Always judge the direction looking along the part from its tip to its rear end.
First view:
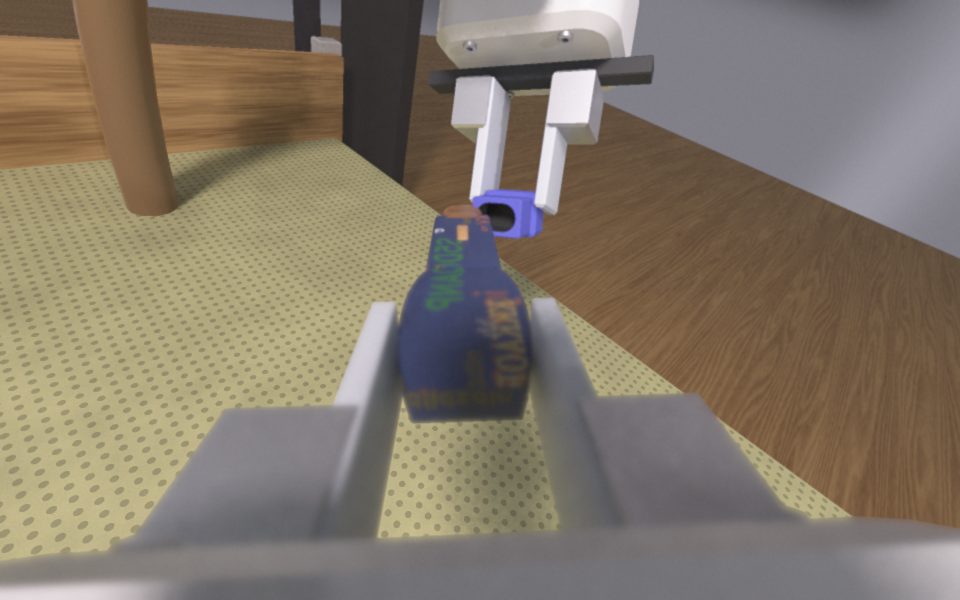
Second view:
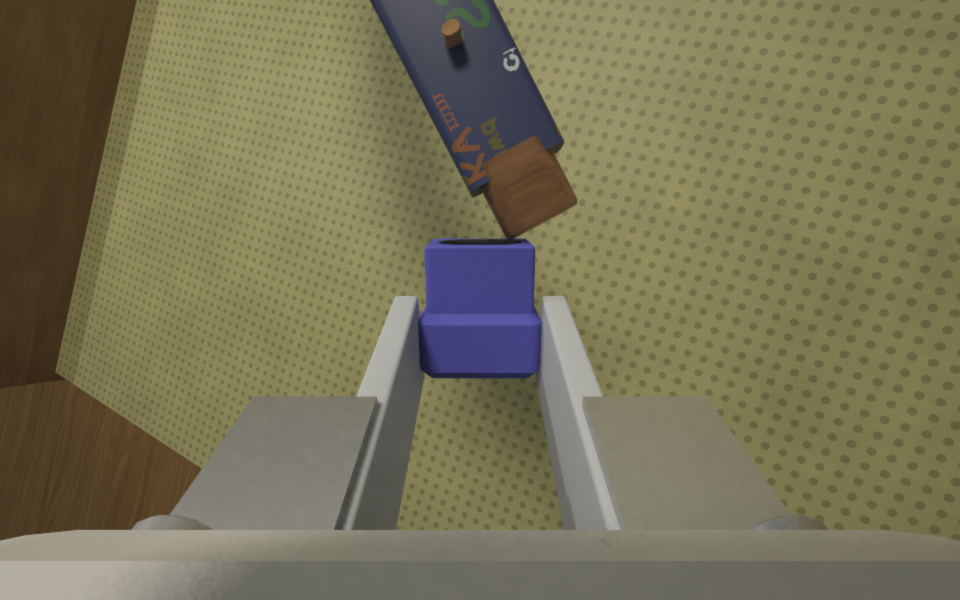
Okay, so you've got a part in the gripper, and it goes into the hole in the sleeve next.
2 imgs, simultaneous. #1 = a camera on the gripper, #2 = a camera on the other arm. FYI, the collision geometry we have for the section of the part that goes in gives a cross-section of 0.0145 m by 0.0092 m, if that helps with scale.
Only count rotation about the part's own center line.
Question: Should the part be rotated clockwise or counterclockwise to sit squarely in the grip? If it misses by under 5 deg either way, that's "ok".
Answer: ok
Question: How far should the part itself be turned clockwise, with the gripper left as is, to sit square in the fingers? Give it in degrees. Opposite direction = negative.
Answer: 0
